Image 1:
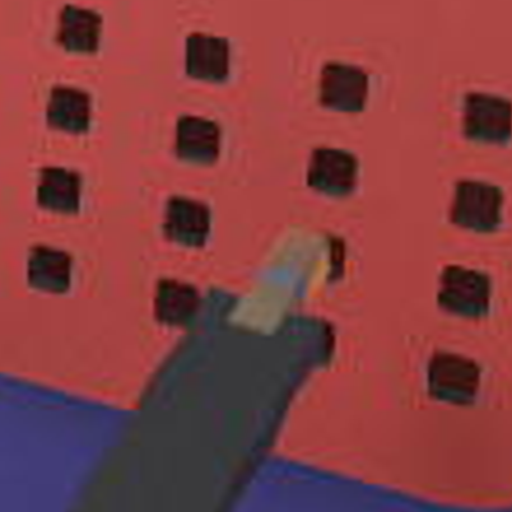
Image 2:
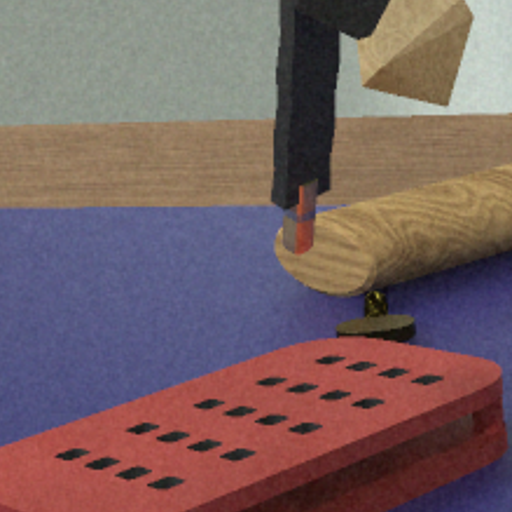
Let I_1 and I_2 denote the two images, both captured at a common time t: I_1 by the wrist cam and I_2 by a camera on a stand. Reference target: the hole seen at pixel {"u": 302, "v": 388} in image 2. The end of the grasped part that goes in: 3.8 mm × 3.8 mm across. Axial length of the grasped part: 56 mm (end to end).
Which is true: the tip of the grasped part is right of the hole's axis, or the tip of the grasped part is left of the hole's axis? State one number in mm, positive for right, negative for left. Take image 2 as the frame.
2.3

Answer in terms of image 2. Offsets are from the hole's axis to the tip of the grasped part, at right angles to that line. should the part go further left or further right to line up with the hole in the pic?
further left

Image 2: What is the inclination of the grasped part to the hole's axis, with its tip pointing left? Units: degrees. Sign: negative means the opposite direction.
10

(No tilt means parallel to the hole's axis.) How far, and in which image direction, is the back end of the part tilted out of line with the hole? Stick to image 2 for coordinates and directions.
10° to the right

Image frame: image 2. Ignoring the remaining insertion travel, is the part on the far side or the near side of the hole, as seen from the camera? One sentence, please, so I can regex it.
It is on the far side.

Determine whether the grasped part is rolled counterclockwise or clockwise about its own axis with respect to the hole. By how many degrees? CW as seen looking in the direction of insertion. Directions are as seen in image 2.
Hard to tell from this view: somewhere between 14° clockwise and 13° counterclockwise. I'd look again from closer, or from another side.

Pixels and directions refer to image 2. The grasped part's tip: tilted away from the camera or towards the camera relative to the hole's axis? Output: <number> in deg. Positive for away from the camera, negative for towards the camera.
23

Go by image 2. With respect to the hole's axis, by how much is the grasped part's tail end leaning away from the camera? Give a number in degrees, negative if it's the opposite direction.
-23

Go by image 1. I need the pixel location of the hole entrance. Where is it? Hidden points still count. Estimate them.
(332, 172)

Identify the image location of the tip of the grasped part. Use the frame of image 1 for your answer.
(309, 245)

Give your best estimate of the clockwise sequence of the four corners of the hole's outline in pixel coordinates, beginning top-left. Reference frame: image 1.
(311, 143), (359, 154), (353, 201), (305, 190)

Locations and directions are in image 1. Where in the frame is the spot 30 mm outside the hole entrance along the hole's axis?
(245, 266)

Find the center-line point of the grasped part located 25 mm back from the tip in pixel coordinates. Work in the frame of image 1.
(178, 466)

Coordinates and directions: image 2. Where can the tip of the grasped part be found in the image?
(297, 248)

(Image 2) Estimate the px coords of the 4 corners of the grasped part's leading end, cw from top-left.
(283, 246), (298, 239), (311, 249), (296, 256)

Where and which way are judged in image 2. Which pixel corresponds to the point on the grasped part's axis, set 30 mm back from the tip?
(308, 64)

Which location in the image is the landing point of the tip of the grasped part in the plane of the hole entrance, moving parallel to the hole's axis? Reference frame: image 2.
(316, 383)

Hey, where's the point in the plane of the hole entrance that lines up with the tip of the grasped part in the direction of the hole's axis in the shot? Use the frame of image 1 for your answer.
(364, 180)
